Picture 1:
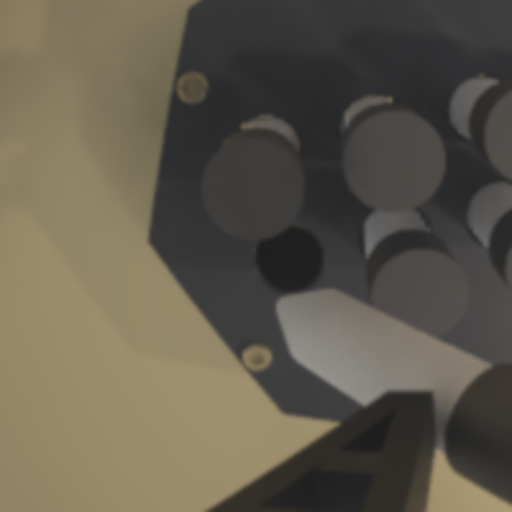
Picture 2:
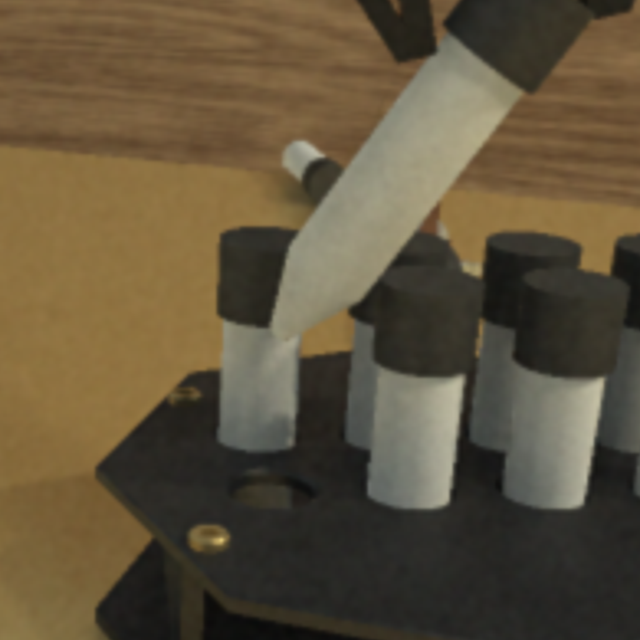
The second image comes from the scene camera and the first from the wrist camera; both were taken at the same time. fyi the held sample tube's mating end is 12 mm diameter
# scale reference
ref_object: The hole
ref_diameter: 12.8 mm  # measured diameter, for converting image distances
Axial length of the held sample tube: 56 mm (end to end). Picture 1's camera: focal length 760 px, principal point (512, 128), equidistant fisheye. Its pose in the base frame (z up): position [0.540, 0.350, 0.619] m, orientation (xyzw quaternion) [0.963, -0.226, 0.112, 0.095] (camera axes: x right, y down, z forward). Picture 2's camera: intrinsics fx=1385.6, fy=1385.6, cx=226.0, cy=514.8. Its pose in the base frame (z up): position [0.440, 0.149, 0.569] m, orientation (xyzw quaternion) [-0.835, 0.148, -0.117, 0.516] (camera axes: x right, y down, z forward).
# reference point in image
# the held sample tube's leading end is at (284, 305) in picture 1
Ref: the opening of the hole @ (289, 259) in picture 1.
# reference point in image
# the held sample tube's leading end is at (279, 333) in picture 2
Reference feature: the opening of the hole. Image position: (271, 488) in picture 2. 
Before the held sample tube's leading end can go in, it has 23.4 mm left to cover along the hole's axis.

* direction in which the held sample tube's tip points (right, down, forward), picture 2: [-0.56, 0.71, 0.43]
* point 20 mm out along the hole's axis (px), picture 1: (286, 297)
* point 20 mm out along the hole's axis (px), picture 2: (279, 357)
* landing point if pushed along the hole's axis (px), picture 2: (269, 488)
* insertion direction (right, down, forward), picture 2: [-0.04, 0.90, 0.44]
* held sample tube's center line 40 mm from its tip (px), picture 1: (462, 407)

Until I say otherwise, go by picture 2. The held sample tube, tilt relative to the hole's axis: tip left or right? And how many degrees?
left, 32°

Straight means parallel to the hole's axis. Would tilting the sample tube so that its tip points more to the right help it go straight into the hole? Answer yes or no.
yes

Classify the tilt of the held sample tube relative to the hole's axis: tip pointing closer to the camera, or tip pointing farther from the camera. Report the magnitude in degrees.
farther, 3°

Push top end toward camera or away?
away
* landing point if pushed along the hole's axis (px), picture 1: (287, 260)
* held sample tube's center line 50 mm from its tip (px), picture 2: (516, 21)

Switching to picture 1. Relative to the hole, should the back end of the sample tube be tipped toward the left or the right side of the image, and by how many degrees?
Toward the left side, 32 degrees

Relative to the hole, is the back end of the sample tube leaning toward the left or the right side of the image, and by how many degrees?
Toward the right side, 32 degrees
